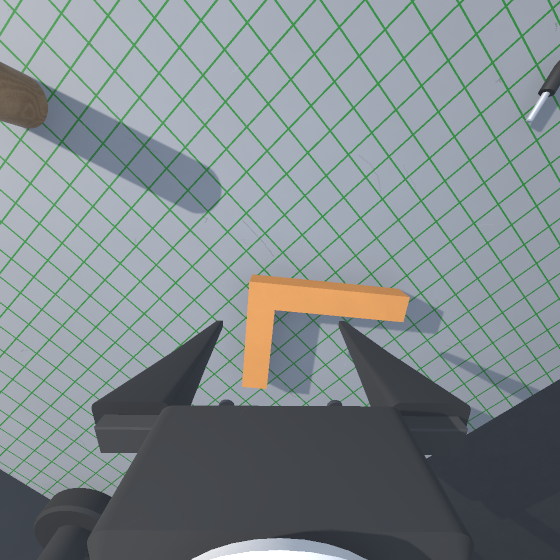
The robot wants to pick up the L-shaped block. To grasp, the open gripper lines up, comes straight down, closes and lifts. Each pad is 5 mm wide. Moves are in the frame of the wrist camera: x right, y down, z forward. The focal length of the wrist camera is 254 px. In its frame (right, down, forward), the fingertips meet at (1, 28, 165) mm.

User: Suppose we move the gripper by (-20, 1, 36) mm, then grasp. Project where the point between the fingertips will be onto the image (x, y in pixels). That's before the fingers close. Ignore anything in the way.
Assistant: (254, 316)

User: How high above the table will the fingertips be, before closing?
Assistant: 17 mm

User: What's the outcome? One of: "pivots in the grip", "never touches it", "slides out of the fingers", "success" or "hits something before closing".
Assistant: success
